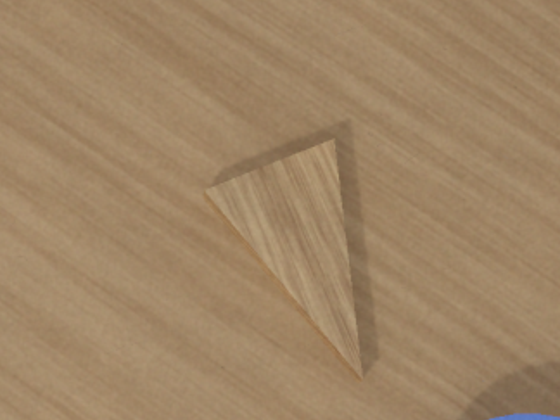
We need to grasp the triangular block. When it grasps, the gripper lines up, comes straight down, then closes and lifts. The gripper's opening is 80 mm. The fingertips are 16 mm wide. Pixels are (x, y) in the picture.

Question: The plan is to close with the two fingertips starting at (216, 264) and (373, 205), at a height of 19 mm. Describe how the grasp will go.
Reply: The fingers miss it, and close on air.
